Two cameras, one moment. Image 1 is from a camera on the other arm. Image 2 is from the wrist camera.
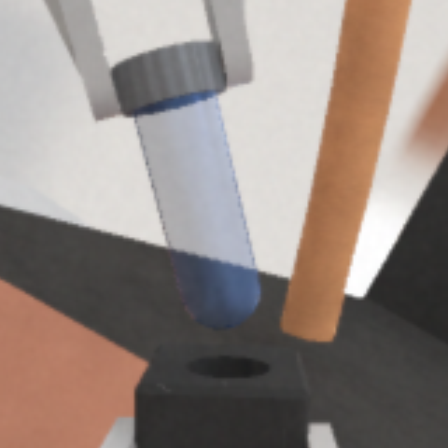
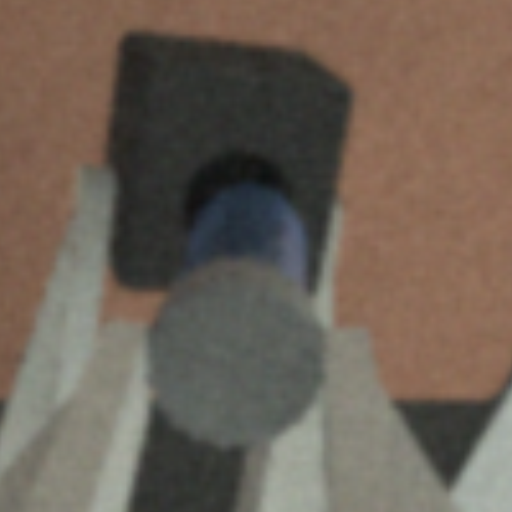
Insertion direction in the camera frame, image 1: [-0.02, 0.95, 0.30]

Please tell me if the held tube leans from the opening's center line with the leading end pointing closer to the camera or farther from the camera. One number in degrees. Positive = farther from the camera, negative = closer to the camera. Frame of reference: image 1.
0
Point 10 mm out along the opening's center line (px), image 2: (251, 227)
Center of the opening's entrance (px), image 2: (237, 206)

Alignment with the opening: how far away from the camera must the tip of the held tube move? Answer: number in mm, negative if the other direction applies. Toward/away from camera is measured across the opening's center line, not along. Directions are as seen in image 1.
0.3
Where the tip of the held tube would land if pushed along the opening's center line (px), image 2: (237, 208)
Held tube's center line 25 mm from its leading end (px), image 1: (199, 203)
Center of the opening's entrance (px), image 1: (228, 366)

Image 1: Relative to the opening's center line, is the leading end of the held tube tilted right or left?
Right

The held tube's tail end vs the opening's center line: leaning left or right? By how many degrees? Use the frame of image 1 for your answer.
15 deg left
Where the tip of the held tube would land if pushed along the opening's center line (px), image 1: (228, 367)
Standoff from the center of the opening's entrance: 8.6 mm
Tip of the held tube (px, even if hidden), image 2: (249, 226)
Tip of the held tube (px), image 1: (229, 326)

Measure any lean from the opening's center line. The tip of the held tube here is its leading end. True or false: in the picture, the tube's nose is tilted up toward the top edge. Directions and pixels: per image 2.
False

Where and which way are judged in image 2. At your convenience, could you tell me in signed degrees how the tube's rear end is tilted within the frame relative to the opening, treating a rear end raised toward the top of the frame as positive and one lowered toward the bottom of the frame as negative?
+2°
